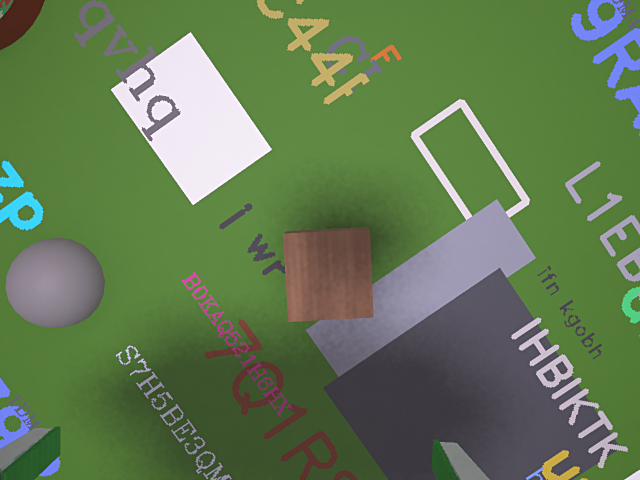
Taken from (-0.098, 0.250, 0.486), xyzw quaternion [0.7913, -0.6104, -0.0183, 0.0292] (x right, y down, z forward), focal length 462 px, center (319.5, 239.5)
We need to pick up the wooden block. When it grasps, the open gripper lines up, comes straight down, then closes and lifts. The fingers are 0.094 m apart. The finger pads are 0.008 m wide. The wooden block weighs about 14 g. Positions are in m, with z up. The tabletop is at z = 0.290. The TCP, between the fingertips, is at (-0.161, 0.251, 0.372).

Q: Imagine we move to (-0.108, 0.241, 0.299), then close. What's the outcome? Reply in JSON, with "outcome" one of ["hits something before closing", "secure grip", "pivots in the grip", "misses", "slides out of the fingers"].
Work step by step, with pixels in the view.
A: Open fingertips: (214, 233) and (446, 242)
Their height above the table: 0.009 m
Way in: clear.
The fingers overlap it by 0.011 m from their tips.
Width at the pads: 0.032 m
Once gripped, the pads press on it head-on.
Weight: about 14 g
Center of mass: (328, 272), 0.015 m horizontally from the middle of where it's gripped
The pads can hold that.
Answer: {"outcome": "secure grip"}

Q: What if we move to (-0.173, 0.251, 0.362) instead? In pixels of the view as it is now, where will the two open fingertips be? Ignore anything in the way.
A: (70, 465) and (410, 477)

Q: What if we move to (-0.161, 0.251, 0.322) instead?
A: (137, 370) and (397, 380)

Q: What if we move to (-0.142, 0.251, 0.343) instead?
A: (125, 339) and (424, 350)
